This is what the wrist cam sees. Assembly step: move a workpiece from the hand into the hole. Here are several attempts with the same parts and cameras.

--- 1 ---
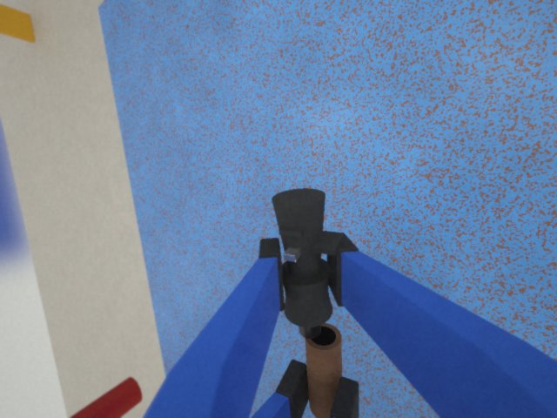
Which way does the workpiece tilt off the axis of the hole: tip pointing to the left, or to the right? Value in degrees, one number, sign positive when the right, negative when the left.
1.1
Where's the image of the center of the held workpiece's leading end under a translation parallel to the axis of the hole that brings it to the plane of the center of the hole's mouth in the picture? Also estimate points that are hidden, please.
(310, 331)

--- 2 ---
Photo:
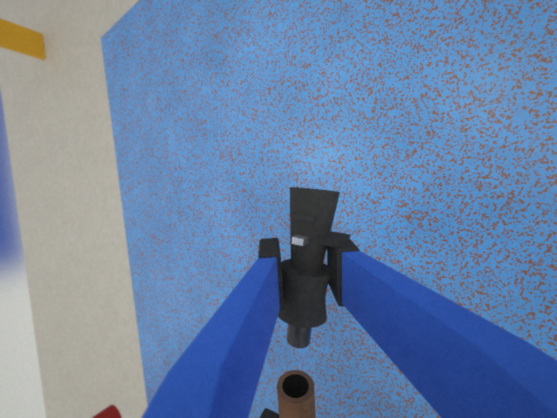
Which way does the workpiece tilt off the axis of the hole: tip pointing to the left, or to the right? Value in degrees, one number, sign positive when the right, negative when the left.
-8.6
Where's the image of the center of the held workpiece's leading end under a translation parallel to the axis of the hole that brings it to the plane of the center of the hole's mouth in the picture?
(300, 379)

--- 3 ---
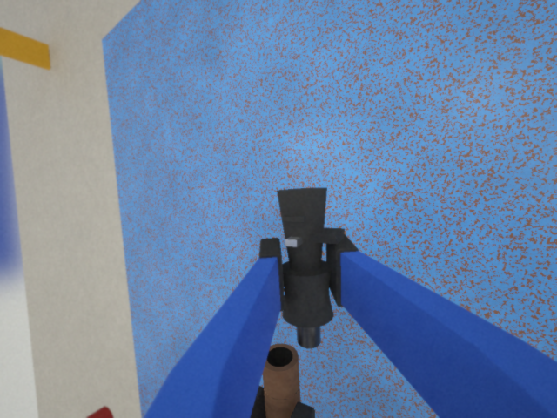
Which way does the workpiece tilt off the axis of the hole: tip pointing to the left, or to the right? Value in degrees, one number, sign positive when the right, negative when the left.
0.0
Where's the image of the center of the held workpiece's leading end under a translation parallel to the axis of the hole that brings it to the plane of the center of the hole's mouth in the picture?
(309, 356)

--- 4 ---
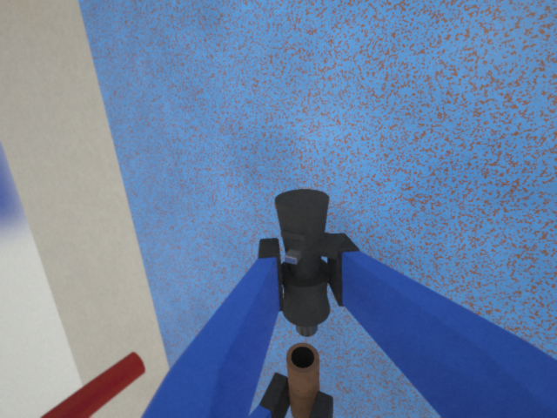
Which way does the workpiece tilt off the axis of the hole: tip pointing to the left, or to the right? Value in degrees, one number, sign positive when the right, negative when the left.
0.0
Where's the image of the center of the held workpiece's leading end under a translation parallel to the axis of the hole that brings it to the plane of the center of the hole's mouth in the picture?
(307, 356)

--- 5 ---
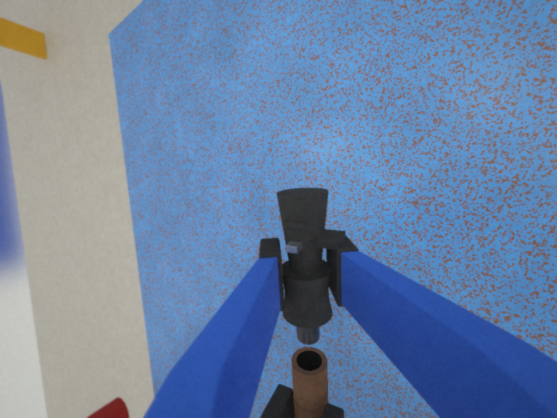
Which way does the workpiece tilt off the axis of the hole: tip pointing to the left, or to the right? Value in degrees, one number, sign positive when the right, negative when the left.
0.0
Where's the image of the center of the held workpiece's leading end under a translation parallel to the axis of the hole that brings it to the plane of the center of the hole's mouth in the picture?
(309, 360)

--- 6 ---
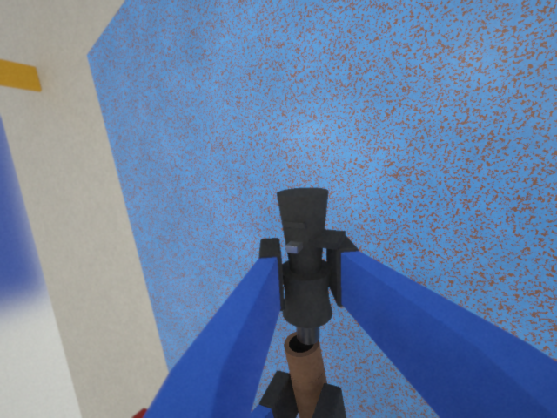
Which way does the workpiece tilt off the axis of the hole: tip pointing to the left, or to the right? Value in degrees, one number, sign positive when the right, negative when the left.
-7.5
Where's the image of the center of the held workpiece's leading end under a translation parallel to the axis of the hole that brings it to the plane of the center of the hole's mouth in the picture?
(309, 344)

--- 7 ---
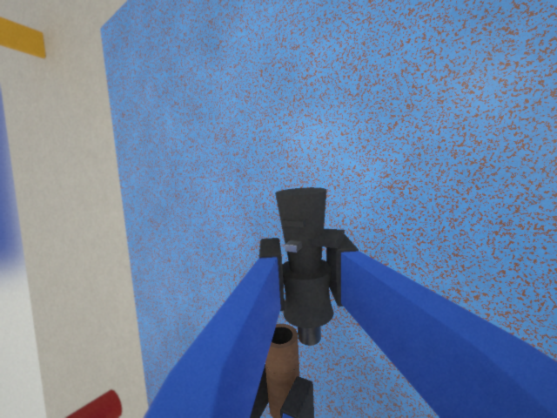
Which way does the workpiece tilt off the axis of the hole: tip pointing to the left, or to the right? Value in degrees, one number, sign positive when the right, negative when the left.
1.0
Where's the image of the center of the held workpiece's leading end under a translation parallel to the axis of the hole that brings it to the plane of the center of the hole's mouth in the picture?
(309, 344)

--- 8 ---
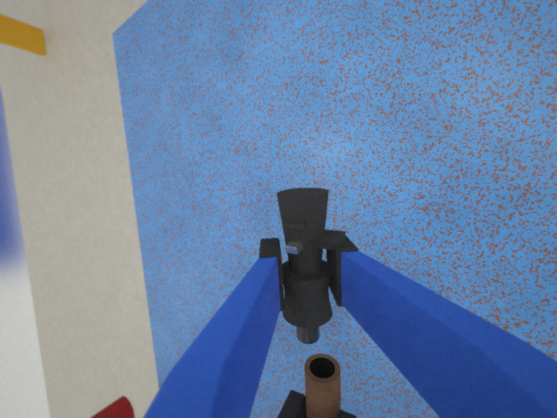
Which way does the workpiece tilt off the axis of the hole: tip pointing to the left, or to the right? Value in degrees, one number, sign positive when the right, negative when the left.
0.0
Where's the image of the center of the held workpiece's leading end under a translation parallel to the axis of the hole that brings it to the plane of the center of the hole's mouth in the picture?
(309, 367)
